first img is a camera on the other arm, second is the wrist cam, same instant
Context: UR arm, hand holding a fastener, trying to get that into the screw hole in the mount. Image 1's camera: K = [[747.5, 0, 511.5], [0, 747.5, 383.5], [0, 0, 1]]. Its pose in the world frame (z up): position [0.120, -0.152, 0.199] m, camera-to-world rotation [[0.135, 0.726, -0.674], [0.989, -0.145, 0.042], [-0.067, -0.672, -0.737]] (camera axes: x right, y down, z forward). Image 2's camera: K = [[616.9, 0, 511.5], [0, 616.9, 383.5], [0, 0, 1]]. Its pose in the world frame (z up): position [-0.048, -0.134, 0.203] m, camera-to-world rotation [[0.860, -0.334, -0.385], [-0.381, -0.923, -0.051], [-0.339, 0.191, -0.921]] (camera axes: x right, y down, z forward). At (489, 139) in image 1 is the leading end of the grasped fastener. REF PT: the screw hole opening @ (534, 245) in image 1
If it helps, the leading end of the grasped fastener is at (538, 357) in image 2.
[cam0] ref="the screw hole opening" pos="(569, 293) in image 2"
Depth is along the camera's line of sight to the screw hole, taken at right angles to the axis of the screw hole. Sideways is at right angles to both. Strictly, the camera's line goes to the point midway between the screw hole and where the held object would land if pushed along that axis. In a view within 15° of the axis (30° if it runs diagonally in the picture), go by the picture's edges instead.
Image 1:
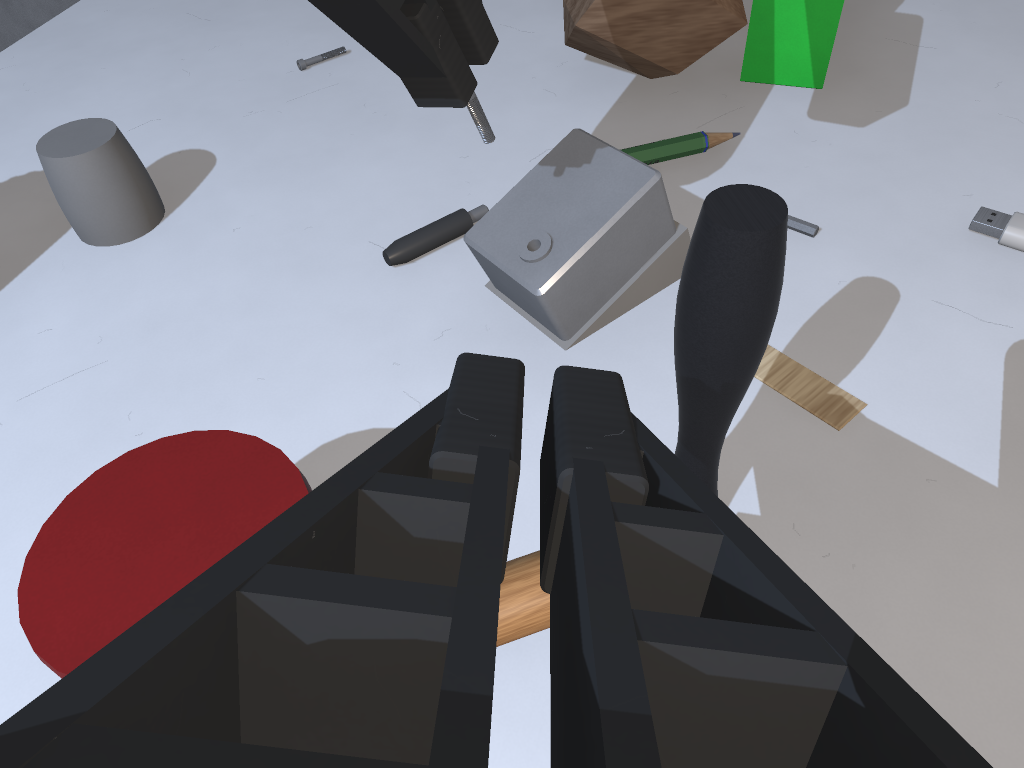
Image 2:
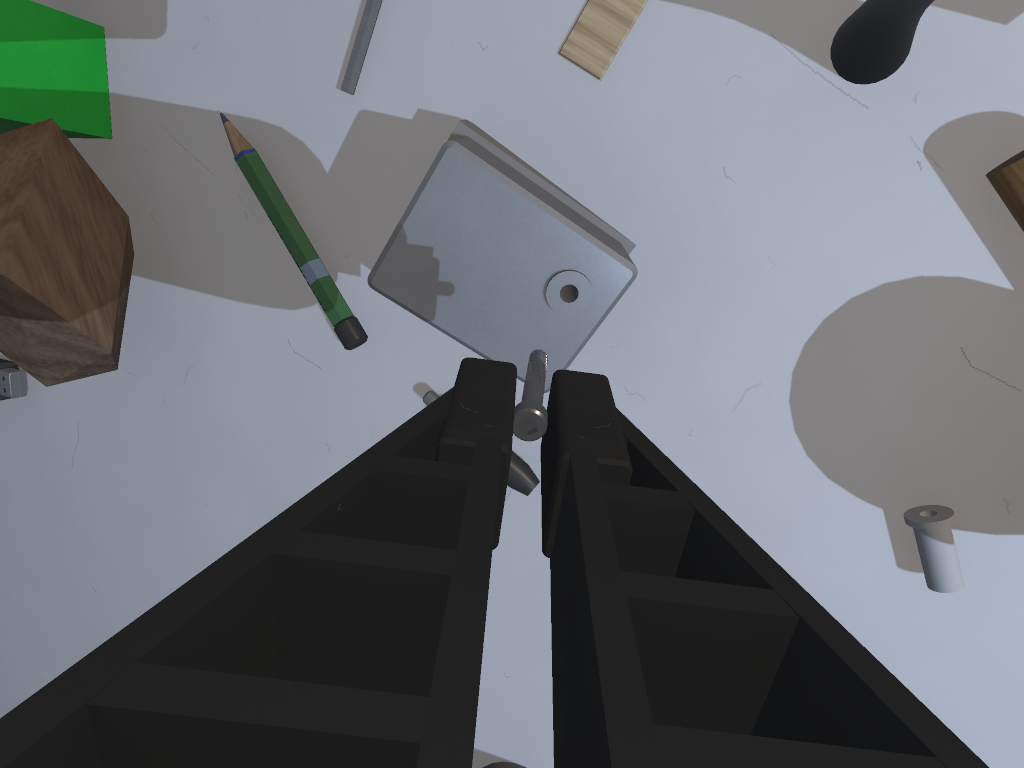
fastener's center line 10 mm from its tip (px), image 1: (477, 114)
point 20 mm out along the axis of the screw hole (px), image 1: (514, 208)
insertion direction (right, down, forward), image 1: [0.35, 0.44, 0.82]
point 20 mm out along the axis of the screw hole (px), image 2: (573, 316)
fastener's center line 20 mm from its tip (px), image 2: (532, 397)
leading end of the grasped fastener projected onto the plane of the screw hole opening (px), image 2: (537, 300)
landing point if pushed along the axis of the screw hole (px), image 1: (534, 225)
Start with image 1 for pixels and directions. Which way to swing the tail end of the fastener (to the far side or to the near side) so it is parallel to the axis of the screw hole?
near side
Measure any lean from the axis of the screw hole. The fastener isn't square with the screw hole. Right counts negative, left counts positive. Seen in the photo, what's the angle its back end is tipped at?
-2°
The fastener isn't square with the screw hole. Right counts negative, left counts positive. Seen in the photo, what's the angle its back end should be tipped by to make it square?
2°
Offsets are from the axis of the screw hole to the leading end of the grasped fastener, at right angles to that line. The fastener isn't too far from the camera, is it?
Yes, it is.
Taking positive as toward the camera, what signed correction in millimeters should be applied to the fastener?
+8.1 mm
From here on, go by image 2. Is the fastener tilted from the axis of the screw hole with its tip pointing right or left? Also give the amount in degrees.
3° right
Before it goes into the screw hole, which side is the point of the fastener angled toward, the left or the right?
It's angled toward the right.
